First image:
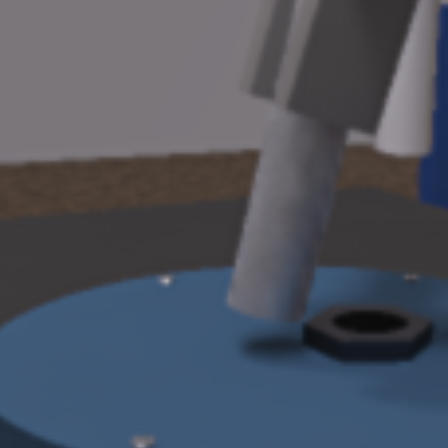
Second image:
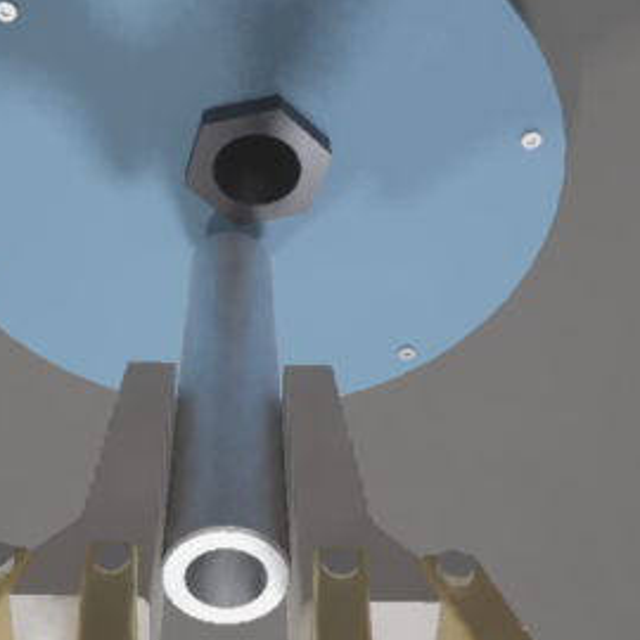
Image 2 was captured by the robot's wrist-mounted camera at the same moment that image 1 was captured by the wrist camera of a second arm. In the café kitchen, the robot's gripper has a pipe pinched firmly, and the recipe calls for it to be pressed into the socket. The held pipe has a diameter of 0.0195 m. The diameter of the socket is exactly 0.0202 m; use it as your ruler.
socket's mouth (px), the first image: (369, 321)
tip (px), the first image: (265, 309)
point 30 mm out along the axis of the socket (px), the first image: (373, 211)
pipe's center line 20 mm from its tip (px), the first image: (283, 234)
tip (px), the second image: (230, 267)
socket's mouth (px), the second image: (257, 170)
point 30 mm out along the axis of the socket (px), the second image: (258, 261)
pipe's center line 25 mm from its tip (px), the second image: (229, 327)
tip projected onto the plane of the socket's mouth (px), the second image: (231, 256)
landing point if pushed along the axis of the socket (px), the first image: (265, 324)
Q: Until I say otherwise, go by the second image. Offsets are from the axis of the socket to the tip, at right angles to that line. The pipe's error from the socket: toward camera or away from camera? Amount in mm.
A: Away from camera, 26 mm.
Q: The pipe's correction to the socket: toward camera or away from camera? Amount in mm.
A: Toward camera, 26 mm.
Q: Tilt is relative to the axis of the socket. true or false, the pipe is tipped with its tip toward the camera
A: false
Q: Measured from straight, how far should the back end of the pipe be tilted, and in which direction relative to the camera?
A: 12.5°, away from the camera
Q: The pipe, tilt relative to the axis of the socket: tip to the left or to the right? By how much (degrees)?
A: 0.5° left
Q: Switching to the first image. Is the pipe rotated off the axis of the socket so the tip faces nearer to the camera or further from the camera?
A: nearer
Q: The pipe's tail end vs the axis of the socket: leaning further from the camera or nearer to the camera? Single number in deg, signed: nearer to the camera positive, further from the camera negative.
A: -4.1
